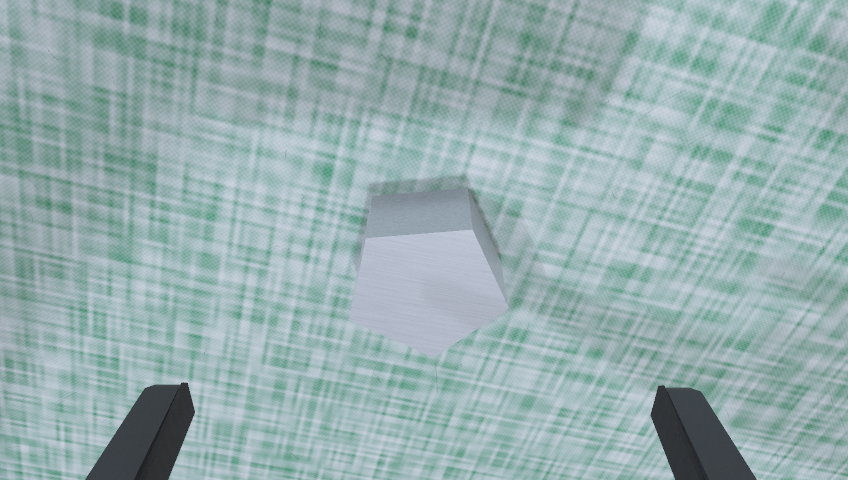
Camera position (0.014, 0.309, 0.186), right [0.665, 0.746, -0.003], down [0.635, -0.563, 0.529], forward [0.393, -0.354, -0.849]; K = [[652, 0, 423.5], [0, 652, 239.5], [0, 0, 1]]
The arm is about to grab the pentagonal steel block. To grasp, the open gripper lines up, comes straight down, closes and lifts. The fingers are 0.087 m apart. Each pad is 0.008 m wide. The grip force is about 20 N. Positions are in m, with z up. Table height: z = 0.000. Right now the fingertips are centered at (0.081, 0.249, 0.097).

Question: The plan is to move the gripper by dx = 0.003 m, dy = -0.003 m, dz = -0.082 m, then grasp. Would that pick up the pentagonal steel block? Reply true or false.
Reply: false

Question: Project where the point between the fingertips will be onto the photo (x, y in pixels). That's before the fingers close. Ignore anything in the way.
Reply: (422, 208)

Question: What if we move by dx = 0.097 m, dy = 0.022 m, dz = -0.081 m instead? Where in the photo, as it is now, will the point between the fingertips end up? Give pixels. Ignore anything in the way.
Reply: (661, 345)

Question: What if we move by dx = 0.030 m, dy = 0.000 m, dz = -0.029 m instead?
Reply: (504, 377)

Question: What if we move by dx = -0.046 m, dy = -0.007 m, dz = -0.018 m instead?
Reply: (232, 213)

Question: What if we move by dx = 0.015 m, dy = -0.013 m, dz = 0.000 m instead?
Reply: (425, 468)

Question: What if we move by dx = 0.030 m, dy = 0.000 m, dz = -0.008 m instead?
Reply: (514, 444)

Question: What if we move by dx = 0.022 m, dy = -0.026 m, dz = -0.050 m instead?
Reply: (408, 354)

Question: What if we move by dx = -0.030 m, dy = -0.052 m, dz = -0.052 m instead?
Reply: (203, 287)

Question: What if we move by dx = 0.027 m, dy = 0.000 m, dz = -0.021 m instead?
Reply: (502, 394)
